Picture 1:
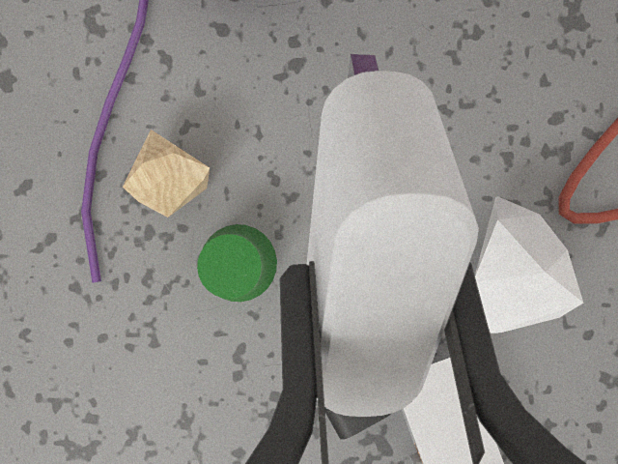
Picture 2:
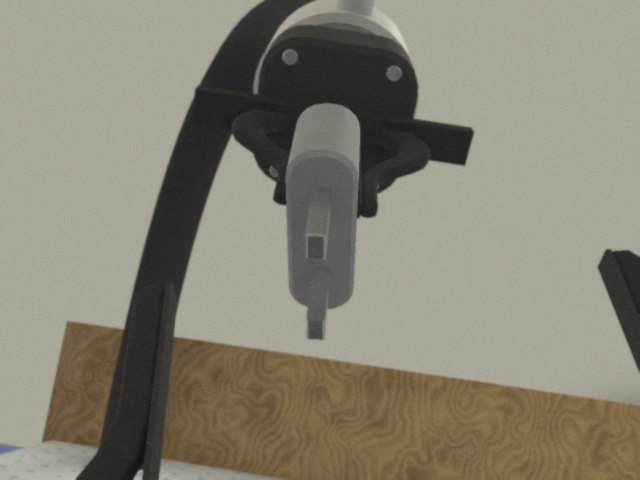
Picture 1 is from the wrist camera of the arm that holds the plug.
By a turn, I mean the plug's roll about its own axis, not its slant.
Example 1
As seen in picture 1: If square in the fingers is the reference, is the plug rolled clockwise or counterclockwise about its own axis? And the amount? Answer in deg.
Clockwise, 7 deg
